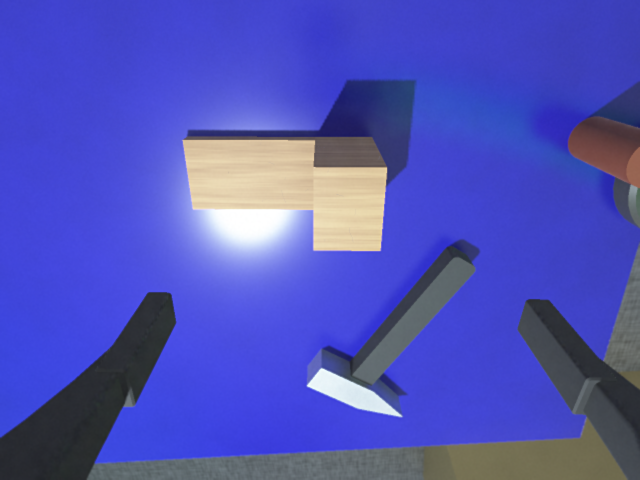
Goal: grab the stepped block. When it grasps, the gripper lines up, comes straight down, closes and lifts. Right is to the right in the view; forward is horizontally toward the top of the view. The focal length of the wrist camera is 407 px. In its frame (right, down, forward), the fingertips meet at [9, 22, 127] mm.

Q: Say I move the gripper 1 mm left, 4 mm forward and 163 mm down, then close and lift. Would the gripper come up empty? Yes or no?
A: No

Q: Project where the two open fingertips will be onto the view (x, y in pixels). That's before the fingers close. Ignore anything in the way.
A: [250, 155] and [413, 158]

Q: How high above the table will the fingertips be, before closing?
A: 24 mm

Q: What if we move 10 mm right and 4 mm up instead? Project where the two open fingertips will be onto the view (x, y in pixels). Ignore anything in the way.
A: [203, 317] and [560, 323]

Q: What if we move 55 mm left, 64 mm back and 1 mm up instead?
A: [55, 448] and [339, 452]
